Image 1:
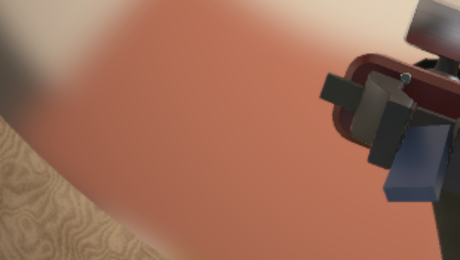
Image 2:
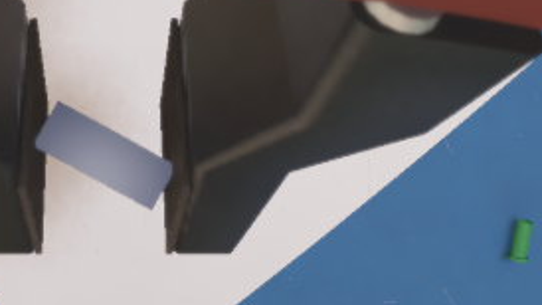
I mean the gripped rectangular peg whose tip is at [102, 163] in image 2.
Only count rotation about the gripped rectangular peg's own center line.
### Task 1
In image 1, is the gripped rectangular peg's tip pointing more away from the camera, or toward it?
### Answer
toward

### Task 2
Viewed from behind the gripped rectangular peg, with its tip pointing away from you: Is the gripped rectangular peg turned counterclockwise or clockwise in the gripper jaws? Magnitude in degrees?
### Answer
28.9° clockwise

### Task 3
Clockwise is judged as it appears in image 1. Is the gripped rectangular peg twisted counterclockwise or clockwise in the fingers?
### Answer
counterclockwise

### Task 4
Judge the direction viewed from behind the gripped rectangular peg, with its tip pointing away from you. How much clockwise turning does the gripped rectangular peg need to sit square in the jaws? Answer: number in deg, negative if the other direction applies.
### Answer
-28.9

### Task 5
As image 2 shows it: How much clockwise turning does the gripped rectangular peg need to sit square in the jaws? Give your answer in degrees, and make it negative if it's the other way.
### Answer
-28.9
